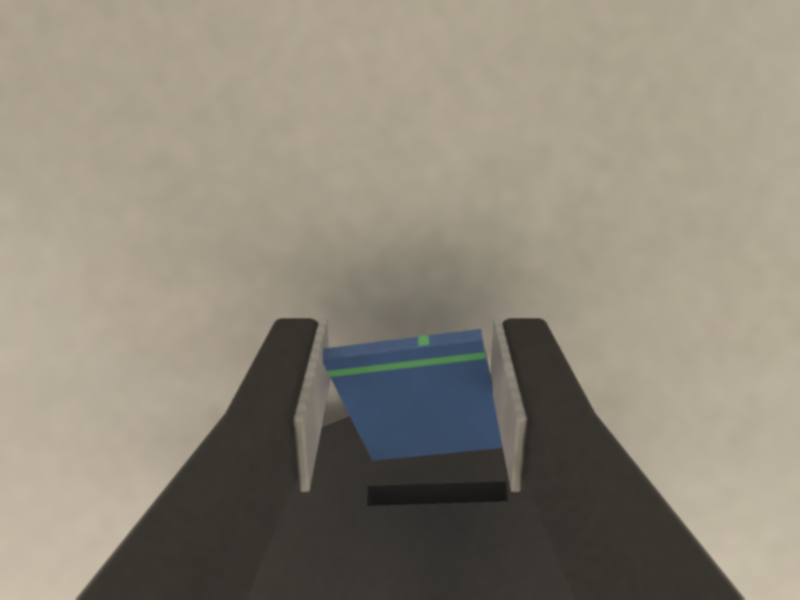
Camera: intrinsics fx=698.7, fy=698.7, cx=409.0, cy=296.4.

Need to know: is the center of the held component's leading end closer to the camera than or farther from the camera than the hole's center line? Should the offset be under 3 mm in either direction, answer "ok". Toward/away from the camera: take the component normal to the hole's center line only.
farther
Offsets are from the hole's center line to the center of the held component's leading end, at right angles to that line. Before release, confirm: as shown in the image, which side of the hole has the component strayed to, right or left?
Right
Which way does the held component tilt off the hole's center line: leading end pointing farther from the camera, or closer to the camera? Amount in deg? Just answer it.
1° closer
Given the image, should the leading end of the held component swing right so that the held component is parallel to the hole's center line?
no
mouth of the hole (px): (436, 493)
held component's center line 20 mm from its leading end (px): (415, 388)
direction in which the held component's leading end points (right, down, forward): [0.20, 0.65, 0.74]
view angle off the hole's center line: 25°
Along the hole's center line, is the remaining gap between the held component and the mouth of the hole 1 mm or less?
no
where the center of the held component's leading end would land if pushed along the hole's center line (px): (439, 470)
